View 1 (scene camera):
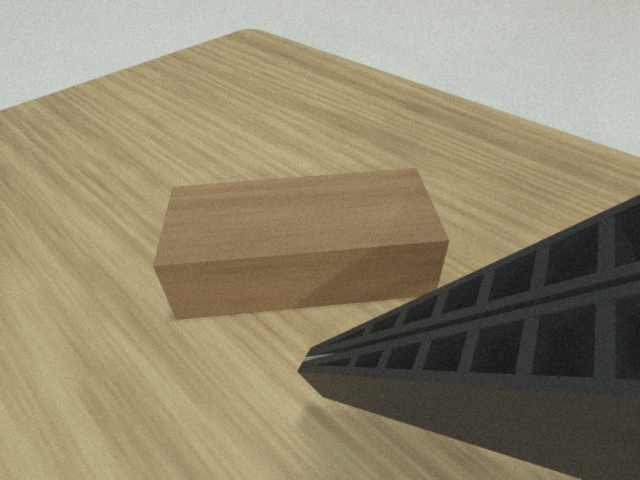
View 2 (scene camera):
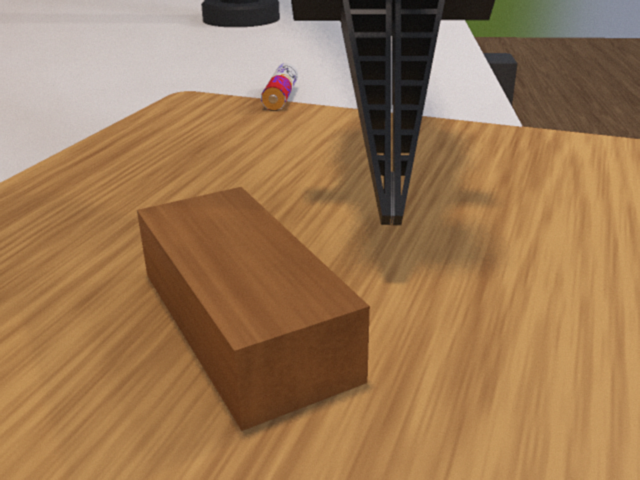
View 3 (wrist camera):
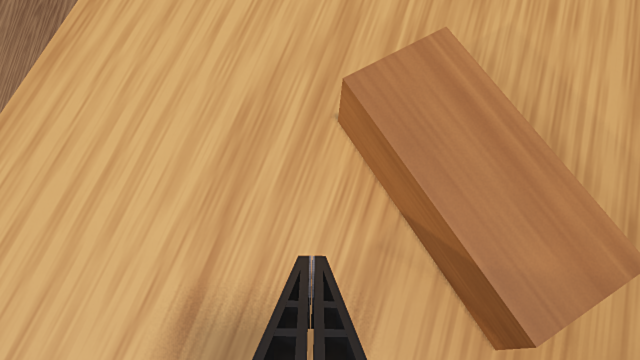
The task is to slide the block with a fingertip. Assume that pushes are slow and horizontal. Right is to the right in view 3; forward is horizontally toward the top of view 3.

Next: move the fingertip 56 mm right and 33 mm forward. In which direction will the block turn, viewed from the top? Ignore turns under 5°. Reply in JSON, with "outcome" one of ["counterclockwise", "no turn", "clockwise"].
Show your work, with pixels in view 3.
The push goes from [311, 270] to [475, 174].
In view 3, it goes mostly right.
The center of mass is at [469, 182]. Projected to the push's height, it's at [480, 170].
The push's line passes through the center of mass.
Pushing right, through the center of mass, slides it with almost no turn.
Answer: {"outcome": "no turn"}
